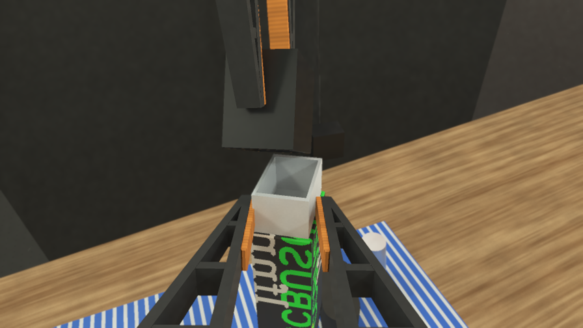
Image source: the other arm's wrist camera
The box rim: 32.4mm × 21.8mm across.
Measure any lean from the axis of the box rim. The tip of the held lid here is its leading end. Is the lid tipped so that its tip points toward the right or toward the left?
Its tip points toward the left.
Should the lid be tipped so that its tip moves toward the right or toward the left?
Its tip should move toward the right.
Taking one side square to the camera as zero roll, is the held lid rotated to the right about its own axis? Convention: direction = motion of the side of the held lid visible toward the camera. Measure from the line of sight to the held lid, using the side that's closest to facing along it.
no
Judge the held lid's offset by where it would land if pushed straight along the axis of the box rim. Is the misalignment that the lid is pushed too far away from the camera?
Yes
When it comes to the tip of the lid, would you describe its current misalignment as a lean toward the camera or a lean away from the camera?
Toward
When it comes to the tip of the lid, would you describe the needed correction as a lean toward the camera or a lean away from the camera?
Away
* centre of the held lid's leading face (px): (270, 151)
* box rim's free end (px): (289, 175)
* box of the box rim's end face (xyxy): [251, 153, 322, 201]
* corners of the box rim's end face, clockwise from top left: (273, 153), (322, 158), (308, 201), (251, 194)
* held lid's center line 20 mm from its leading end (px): (273, 100)
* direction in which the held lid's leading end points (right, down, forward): [-0.04, 1.00, 0.01]
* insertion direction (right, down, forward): [0.02, 0.86, 0.50]
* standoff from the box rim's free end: 10.1 mm
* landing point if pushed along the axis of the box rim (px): (272, 172)
